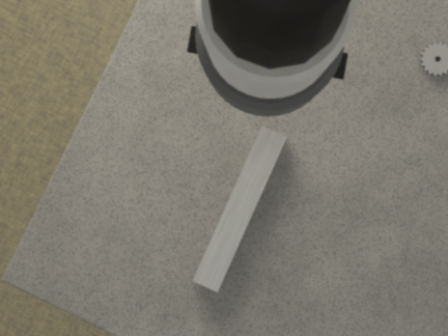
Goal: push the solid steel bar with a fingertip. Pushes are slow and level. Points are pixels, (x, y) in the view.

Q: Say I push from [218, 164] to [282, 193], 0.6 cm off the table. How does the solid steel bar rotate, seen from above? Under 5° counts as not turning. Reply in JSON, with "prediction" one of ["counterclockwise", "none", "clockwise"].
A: {"prediction": "clockwise"}

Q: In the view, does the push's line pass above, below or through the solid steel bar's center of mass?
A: Above it

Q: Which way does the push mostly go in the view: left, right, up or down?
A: right
